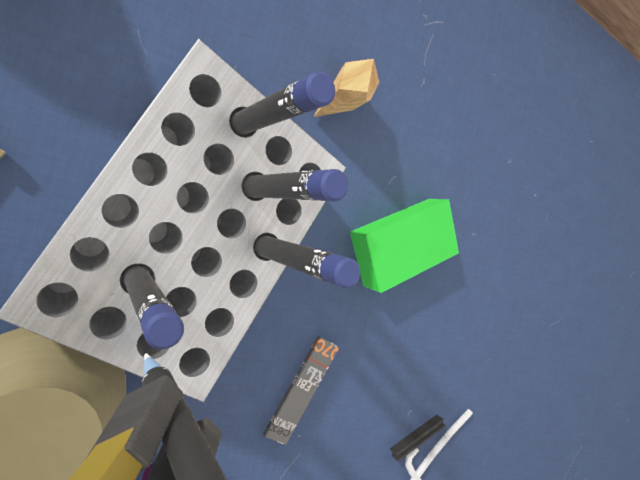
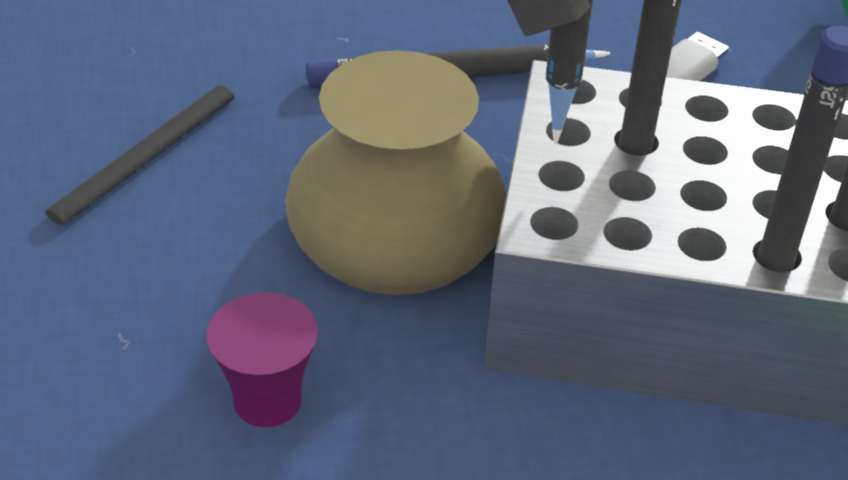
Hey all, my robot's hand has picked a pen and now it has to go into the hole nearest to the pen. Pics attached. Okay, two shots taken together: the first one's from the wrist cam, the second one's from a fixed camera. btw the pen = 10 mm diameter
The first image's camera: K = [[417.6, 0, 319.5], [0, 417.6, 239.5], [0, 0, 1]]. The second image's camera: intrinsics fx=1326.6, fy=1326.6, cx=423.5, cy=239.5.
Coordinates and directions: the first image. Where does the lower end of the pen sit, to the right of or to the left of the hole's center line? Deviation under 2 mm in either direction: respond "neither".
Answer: Left

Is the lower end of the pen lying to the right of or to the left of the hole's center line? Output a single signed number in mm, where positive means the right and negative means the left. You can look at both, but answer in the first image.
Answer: -4

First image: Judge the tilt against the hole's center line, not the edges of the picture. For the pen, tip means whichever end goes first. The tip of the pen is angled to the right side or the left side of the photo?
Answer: It is angled to the left side.

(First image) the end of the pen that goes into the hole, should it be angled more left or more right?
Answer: right

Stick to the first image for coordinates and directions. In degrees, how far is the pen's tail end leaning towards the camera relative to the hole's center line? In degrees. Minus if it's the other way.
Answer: -2

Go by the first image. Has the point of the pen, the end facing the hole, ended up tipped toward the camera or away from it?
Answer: Toward the camera

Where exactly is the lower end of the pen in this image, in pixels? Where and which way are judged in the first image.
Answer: [146, 354]

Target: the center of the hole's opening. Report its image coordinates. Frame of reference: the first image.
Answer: [153, 343]

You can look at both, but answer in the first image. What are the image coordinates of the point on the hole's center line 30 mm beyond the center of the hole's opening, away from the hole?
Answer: [164, 370]

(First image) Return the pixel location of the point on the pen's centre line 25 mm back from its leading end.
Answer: [157, 381]

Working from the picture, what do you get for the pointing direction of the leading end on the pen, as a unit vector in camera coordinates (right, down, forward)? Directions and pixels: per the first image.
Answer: [-0.52, -0.14, 0.85]

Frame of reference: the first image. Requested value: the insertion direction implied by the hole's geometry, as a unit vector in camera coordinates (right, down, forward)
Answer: [-0.48, -0.11, 0.87]

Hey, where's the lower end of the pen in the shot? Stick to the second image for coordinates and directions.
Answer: [555, 142]

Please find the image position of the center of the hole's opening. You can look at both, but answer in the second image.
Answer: [561, 175]

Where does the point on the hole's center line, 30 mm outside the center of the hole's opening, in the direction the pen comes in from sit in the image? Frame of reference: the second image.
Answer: [572, 92]

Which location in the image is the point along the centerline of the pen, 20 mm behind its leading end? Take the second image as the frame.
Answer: [562, 88]

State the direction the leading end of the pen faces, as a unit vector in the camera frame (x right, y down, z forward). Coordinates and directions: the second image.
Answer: [-0.02, 0.68, 0.73]

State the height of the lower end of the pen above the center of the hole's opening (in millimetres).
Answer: 9

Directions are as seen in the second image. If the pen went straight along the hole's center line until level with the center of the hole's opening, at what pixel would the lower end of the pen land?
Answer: [552, 167]

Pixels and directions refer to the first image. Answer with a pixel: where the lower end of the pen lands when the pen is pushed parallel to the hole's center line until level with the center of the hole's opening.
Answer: [143, 347]

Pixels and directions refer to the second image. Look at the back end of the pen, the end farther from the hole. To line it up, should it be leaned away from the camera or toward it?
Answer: Away

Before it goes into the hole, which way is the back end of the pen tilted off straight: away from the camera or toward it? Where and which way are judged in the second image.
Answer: The back end is tilted 3° toward the camera.

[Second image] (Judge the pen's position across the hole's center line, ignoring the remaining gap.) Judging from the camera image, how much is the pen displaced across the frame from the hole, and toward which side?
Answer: 3 mm toward the left
